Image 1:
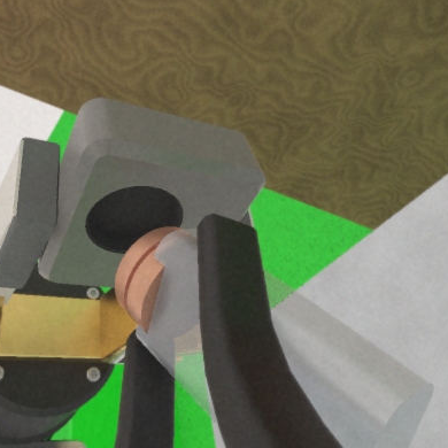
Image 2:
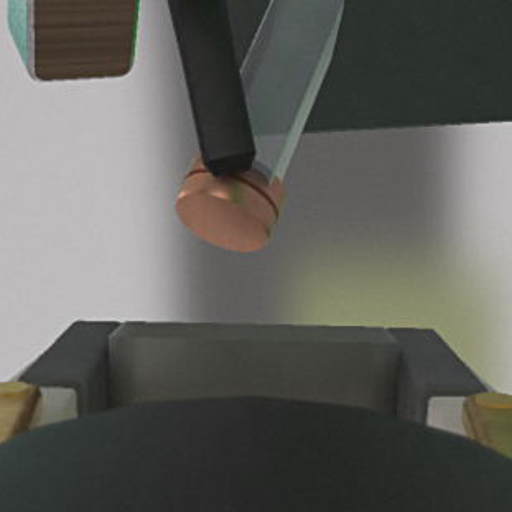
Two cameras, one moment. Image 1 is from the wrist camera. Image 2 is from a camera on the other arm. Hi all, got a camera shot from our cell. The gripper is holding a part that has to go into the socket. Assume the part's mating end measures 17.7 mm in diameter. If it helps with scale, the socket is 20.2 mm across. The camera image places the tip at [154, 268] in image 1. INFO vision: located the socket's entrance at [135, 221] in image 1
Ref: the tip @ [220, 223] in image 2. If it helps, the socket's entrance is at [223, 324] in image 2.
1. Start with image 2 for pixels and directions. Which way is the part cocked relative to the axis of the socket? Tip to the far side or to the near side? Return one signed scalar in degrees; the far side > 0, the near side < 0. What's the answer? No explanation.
-23

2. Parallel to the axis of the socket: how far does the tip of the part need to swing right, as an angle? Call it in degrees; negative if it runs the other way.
+19

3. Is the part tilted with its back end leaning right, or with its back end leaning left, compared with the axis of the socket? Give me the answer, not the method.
right

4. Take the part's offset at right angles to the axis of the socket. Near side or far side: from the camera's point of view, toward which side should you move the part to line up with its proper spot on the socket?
Near side

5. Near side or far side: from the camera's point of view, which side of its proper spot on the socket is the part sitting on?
Far side
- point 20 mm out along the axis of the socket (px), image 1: [149, 300]
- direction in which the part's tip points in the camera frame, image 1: [-0.61, -0.36, 0.71]
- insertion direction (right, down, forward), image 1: [-0.20, -0.66, 0.72]
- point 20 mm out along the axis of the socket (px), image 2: [226, 203]
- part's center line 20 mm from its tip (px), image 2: [259, 131]
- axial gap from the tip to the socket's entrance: 0.0174 m
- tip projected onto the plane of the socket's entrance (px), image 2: [218, 325]
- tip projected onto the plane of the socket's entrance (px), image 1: [140, 201]

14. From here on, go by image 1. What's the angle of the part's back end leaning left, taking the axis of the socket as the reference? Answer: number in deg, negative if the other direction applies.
-27

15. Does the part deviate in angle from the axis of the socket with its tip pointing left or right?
left

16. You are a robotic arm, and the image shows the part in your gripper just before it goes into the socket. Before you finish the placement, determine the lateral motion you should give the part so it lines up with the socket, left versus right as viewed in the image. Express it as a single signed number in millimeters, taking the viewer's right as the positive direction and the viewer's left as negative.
-2.0 mm

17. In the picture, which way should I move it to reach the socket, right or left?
left

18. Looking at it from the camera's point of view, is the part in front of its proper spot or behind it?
front

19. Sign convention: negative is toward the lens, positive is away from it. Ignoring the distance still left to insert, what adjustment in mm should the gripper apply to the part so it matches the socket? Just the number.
5.9
